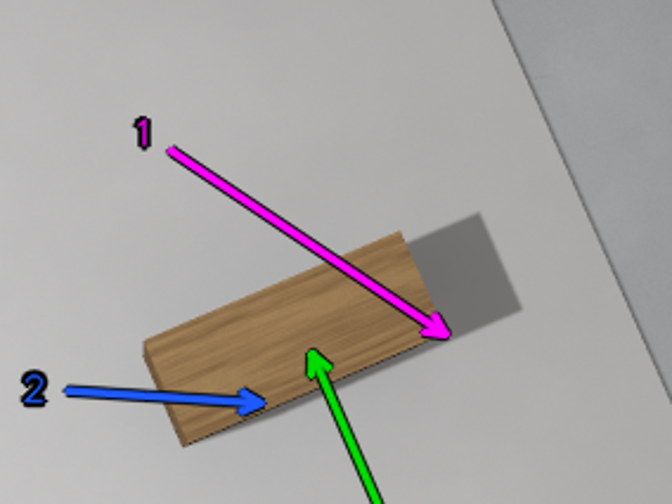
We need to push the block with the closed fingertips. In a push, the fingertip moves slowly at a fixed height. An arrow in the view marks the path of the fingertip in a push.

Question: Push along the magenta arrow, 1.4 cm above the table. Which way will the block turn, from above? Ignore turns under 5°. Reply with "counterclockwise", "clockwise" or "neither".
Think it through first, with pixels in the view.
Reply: The push goes from (171, 151) to (445, 334).
In the view, it goes mostly right.
The center of mass is at (285, 345).
The push's line passes above the center of mass.
Pushing right, above the center of mass, turns it clockwise.
Answer: clockwise
